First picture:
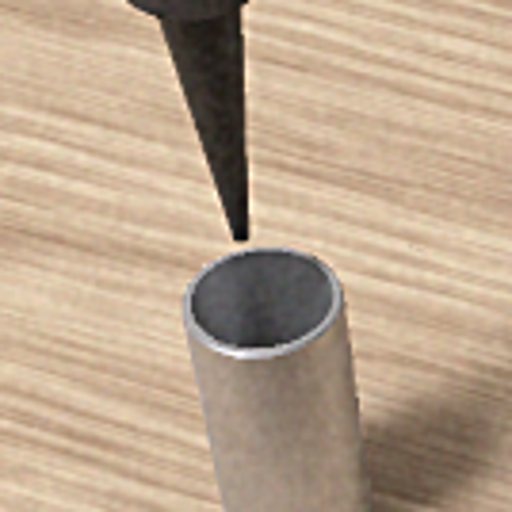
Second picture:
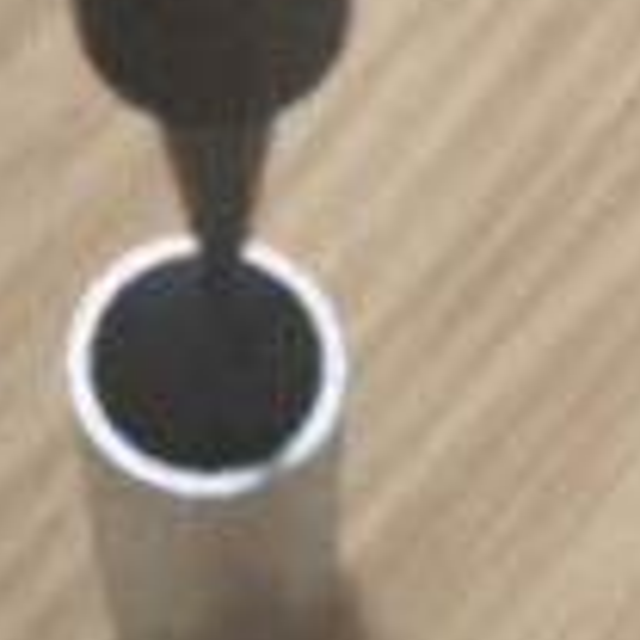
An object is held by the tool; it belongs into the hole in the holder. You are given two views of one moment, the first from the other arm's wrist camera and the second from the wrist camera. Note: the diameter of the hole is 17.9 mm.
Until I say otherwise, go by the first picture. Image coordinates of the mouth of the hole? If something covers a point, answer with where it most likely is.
[262, 298]
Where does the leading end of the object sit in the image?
[241, 237]
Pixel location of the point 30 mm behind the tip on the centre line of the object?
[206, 46]
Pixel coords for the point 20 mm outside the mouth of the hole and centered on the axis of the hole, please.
[241, 180]
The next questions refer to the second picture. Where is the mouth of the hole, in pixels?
[205, 361]
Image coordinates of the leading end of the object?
[223, 291]
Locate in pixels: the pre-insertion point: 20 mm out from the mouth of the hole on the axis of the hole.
[198, 242]
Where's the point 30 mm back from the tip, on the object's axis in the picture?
[215, 88]
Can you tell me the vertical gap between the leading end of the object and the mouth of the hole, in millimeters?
10 mm
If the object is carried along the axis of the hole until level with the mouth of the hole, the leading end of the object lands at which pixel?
[225, 347]
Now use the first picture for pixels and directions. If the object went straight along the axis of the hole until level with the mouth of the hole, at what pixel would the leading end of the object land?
[251, 292]
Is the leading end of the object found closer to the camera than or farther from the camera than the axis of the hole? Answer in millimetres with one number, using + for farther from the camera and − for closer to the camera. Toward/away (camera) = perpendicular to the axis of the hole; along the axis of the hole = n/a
+1
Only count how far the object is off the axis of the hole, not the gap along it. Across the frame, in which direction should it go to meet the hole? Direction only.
right
